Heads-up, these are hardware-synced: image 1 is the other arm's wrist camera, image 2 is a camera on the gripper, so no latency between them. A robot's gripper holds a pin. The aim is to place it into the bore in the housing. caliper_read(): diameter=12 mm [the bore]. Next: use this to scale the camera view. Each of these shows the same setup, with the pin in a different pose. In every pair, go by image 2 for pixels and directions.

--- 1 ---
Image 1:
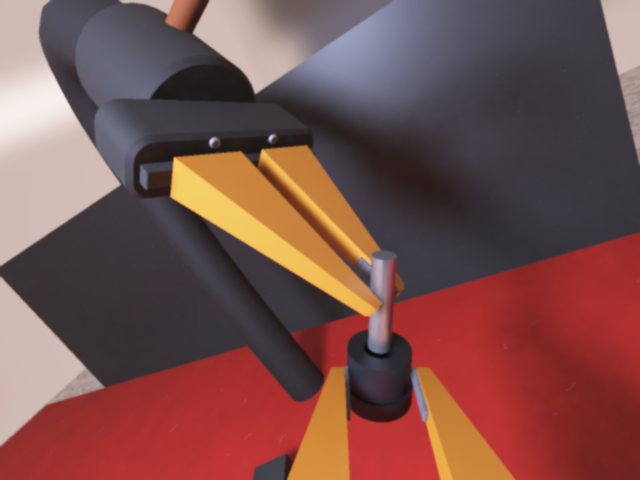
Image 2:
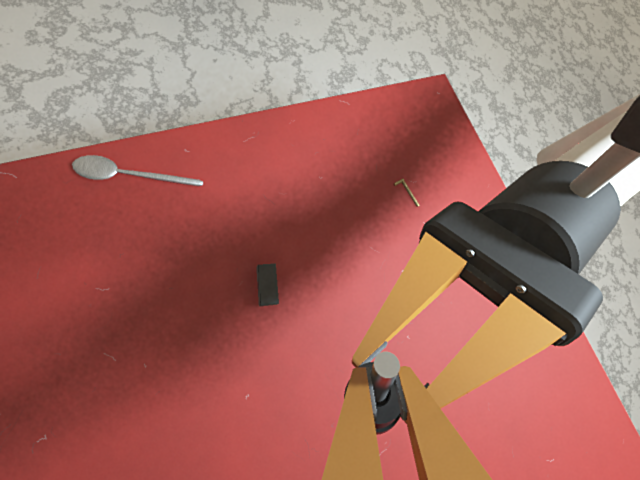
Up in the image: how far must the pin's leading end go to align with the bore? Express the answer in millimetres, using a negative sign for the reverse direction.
0
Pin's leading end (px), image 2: (376, 390)
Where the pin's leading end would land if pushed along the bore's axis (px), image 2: (376, 391)
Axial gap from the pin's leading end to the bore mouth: 1 mm

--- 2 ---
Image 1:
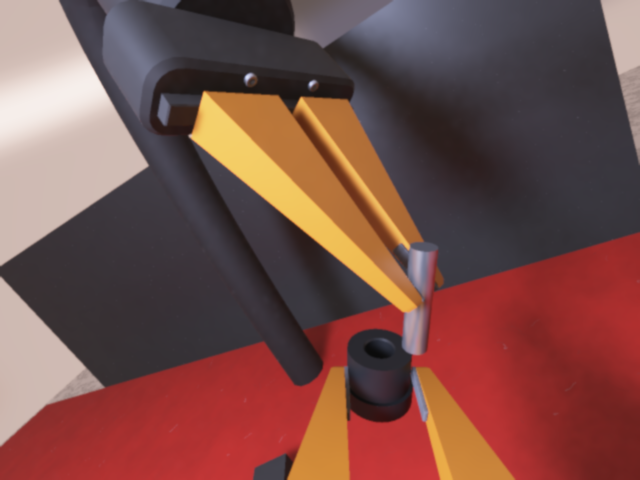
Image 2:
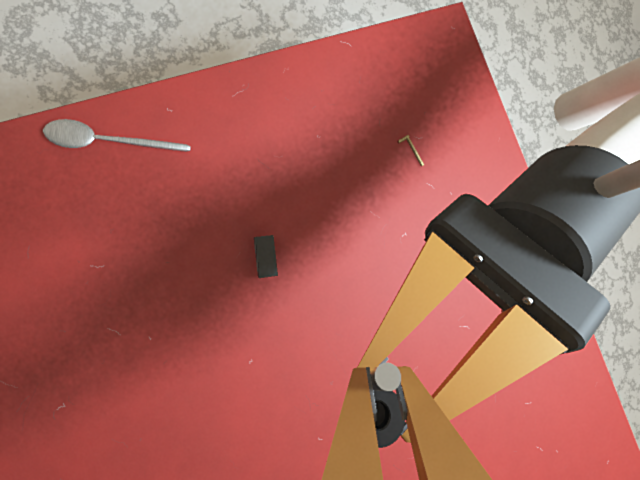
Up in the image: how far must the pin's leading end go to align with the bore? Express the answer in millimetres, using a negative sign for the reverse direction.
-15
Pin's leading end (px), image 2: (375, 379)
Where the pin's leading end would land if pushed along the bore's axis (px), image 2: (373, 380)
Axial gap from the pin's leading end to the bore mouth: 8 mm

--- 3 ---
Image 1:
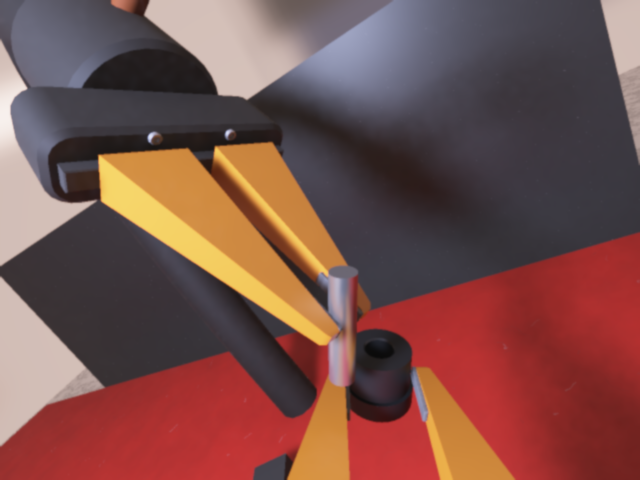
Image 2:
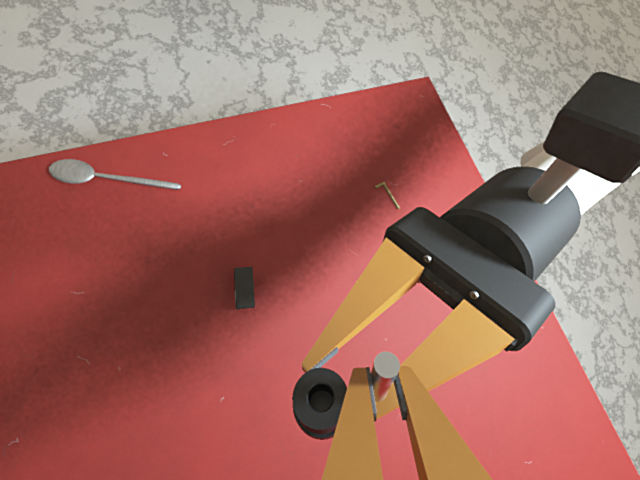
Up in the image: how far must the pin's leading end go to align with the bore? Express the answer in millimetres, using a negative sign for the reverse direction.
-2
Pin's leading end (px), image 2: (376, 390)
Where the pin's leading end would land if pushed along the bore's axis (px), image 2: (375, 392)
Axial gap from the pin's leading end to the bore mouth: 4 mm

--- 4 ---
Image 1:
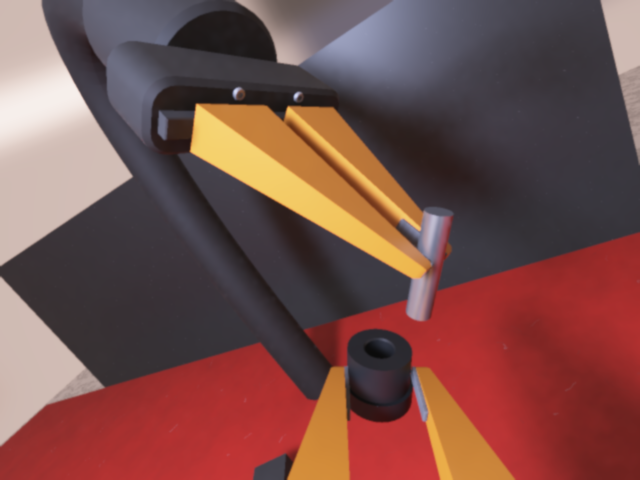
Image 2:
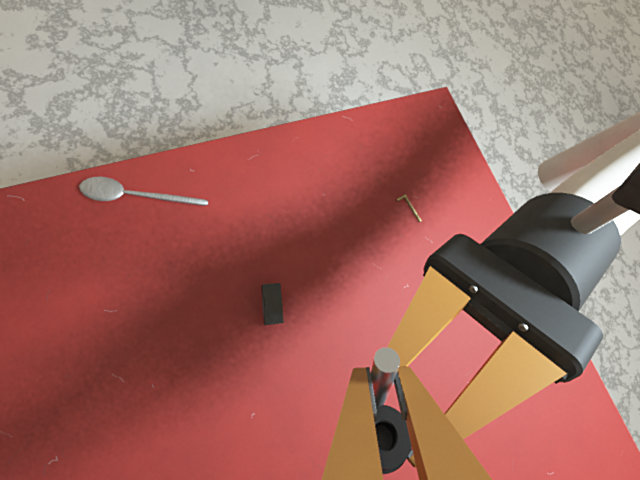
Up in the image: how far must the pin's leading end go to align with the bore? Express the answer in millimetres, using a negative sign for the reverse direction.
-14
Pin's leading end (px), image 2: (376, 395)
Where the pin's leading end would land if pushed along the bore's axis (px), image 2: (372, 403)
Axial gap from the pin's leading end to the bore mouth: 20 mm
